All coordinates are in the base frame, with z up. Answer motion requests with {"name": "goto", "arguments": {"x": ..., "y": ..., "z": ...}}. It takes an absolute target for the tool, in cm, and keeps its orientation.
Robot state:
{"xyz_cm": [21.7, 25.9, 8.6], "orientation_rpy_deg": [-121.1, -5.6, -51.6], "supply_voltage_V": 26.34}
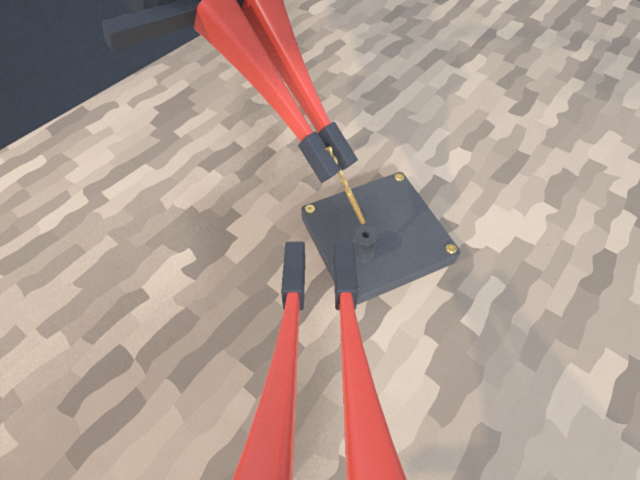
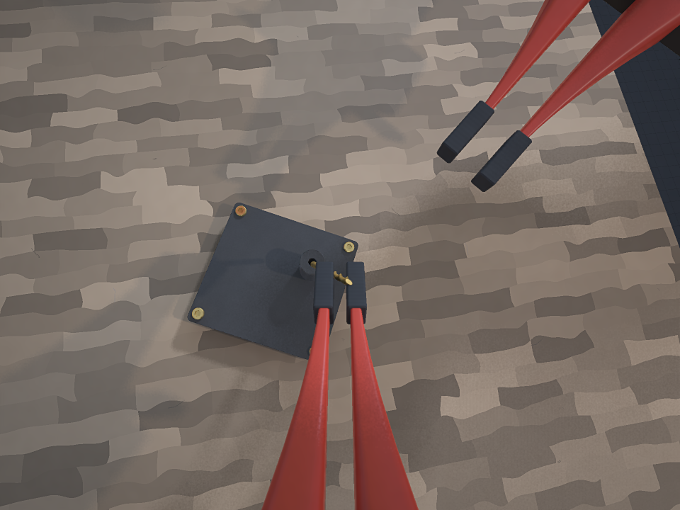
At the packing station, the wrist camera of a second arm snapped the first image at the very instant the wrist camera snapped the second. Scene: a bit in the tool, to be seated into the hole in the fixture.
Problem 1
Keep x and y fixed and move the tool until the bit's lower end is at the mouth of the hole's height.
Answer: {"name": "goto", "arguments": {"x": 21.7, "y": 25.9, "z": 7.7}}

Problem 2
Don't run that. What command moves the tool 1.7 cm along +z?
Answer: {"name": "goto", "arguments": {"x": 21.7, "y": 25.9, "z": 10.3}}
